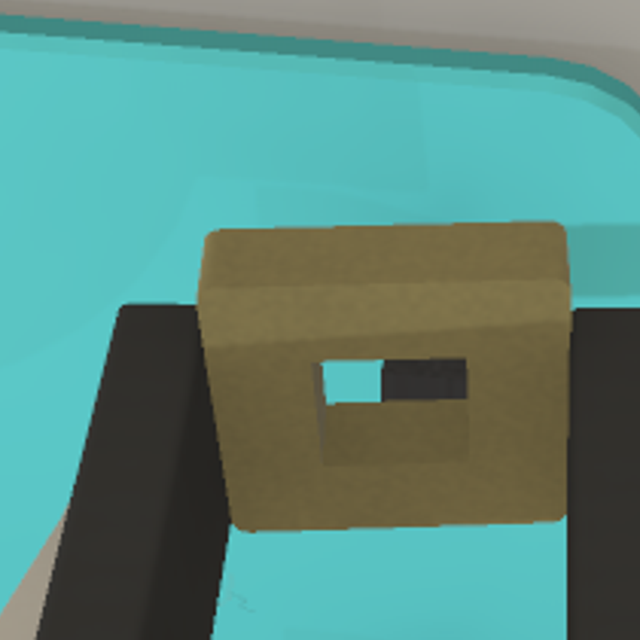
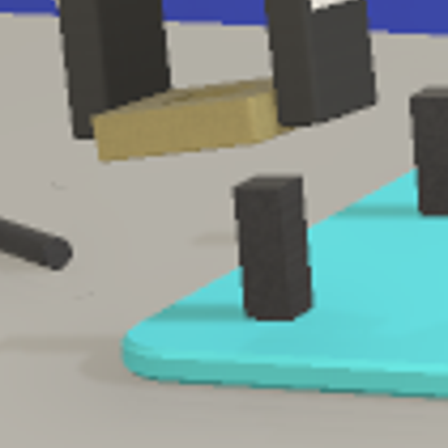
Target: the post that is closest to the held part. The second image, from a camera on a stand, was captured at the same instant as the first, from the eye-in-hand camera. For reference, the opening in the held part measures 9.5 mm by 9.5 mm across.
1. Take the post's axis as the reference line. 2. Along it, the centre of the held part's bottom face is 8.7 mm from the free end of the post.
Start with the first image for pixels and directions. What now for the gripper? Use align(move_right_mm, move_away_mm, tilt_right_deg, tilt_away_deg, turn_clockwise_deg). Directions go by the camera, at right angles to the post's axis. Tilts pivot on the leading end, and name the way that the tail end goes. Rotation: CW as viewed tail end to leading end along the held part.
align(2.9, 13.0, -7, -2, 2)

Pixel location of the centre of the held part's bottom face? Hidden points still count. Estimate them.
(394, 350)

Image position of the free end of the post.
(425, 409)

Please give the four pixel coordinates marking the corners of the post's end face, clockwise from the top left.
(380, 373), (470, 380), (468, 445), (381, 438)

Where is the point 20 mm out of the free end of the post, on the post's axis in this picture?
(386, 619)

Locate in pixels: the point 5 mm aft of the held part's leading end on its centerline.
(393, 406)

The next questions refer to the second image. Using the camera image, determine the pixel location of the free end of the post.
(267, 181)

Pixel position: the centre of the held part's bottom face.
(218, 138)

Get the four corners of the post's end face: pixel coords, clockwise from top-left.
(232, 186), (256, 174), (302, 175), (278, 188)

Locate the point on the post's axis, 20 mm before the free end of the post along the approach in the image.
(252, 26)

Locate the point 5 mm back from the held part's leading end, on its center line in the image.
(211, 98)

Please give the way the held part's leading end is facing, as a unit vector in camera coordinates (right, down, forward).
[0.17, 0.99, -0.01]

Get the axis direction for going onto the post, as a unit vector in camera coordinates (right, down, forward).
[0.09, 0.99, 0.10]

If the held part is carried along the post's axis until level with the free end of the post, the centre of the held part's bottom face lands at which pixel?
(224, 207)

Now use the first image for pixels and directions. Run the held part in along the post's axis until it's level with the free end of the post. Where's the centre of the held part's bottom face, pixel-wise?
(411, 267)

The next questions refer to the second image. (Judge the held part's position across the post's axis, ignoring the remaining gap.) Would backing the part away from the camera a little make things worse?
No

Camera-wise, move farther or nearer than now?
Farther
